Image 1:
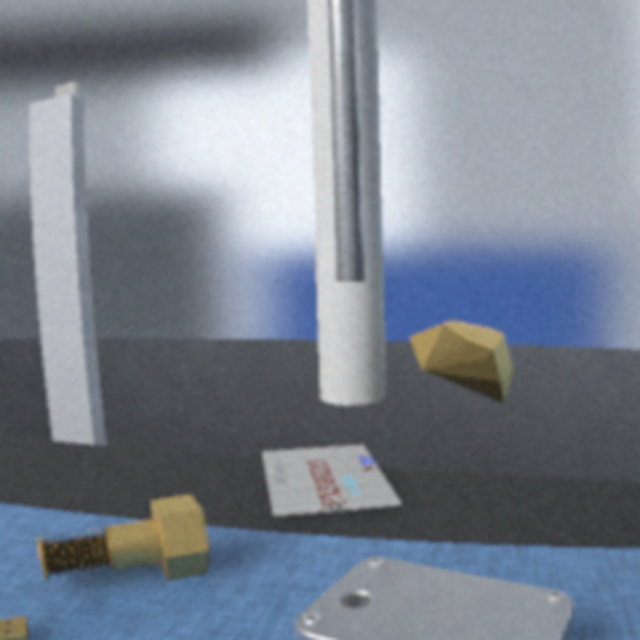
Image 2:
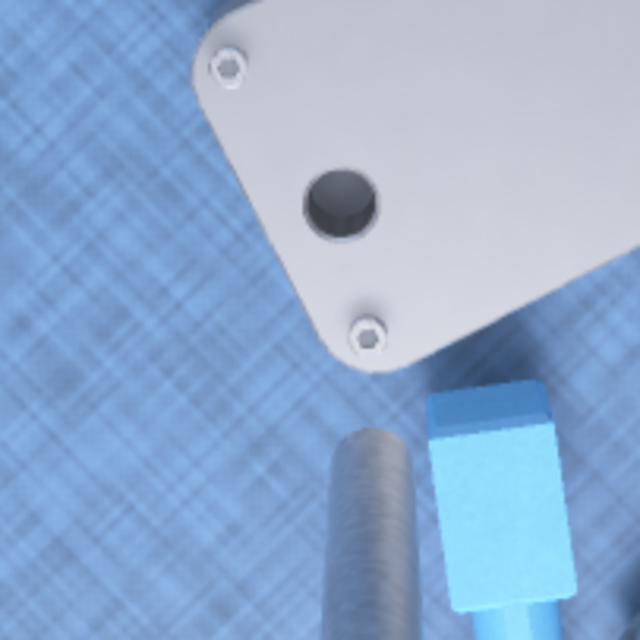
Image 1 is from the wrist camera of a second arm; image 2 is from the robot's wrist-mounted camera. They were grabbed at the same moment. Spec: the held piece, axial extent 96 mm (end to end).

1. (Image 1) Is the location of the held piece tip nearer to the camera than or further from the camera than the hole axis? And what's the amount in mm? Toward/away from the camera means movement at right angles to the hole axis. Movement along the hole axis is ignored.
nearer, 4 mm
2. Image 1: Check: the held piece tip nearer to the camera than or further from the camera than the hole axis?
nearer
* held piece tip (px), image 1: (350, 281)
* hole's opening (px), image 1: (356, 599)
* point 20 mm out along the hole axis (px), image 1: (355, 531)
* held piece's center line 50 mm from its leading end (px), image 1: (344, 63)
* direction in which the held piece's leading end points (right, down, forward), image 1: [0.03, 0.97, 0.24]
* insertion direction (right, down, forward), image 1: [0.03, 0.97, 0.24]
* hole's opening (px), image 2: (341, 204)
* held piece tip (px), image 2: (372, 469)
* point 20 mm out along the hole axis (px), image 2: (338, 245)
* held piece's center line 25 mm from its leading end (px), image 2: (372, 604)
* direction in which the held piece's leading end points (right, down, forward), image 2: [0.00, -0.02, 1.00]
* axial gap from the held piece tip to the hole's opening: 83 mm
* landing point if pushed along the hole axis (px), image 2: (372, 222)
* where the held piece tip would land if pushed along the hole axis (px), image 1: (357, 607)
